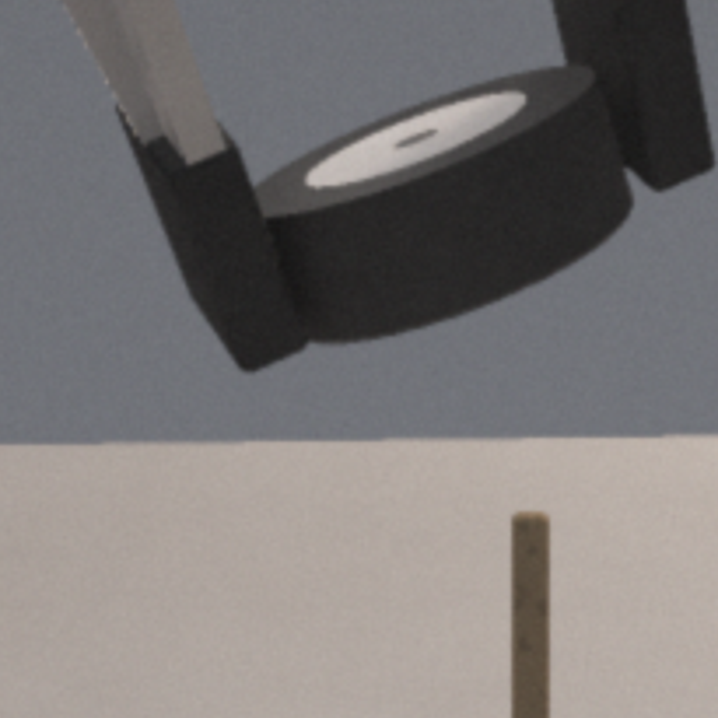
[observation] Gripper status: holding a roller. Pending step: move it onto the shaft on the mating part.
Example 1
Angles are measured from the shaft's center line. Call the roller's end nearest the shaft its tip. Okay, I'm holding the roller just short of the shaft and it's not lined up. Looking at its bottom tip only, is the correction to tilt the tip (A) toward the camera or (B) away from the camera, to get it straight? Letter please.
A

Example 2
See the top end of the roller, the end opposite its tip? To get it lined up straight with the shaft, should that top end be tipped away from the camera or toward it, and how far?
Away from the camera, 7 degrees.

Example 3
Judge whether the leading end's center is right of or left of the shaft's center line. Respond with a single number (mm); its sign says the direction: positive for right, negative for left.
-7.8

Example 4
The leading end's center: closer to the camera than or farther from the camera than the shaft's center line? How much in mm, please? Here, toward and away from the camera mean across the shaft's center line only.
4.5 mm closer

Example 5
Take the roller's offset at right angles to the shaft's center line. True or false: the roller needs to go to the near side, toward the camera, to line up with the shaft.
False

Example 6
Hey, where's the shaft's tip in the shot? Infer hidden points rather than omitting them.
(530, 514)

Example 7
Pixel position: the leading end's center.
(461, 268)

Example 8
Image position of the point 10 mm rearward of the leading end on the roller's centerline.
(429, 179)

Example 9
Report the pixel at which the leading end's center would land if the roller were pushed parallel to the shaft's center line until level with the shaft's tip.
(465, 522)
